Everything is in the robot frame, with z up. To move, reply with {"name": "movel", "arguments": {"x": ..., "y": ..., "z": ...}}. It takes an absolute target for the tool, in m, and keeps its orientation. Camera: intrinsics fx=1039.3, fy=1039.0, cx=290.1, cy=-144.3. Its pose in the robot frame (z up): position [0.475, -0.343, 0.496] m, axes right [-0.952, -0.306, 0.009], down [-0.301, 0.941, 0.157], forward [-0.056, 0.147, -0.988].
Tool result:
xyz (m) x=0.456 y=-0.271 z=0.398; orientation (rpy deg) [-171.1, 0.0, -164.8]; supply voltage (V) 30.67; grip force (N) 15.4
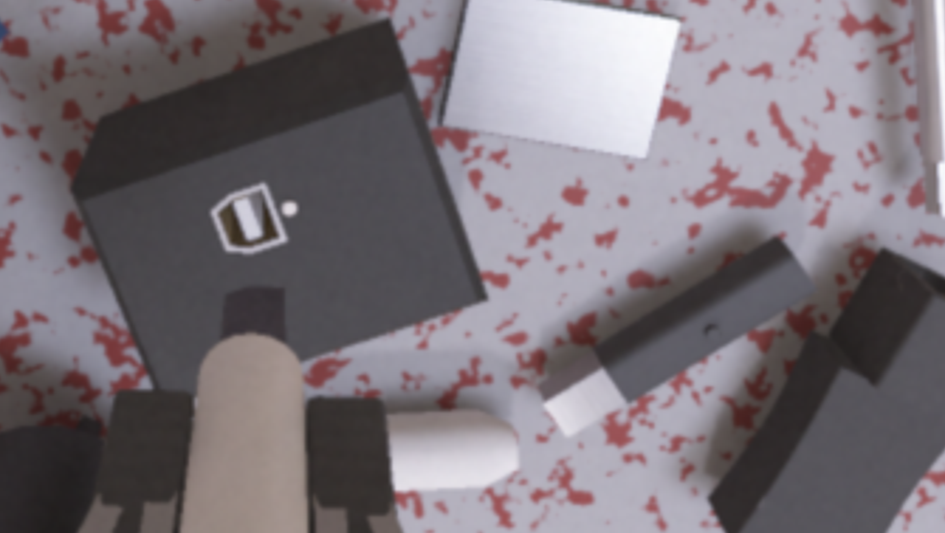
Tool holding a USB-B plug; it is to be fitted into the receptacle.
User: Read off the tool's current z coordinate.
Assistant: 0.398
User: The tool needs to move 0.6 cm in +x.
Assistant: {"name": "movel", "arguments": {"x": 0.462, "y": -0.271, "z": 0.398}}
